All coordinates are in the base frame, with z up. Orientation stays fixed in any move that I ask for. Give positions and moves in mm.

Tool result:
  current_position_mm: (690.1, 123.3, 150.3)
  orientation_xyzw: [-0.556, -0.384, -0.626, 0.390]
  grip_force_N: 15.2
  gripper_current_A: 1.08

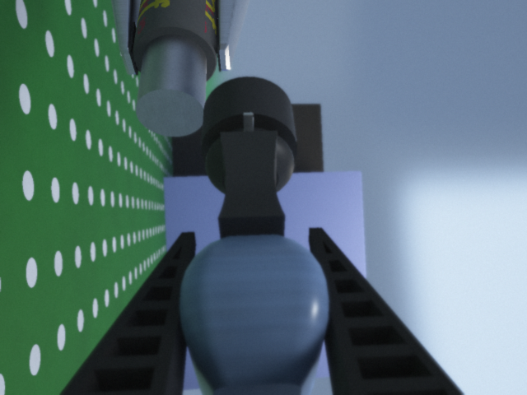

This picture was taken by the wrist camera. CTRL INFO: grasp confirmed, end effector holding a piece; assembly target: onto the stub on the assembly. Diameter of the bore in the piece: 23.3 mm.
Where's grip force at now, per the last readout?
15.2 N
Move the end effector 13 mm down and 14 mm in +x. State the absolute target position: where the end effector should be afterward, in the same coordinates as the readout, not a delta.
(704.1, 123.3, 137.3)
